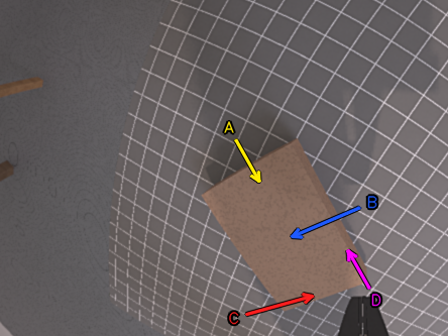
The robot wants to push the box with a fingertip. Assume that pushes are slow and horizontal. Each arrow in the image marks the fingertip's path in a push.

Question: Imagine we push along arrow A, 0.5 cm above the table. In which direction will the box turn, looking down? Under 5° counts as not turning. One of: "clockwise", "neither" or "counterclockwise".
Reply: neither
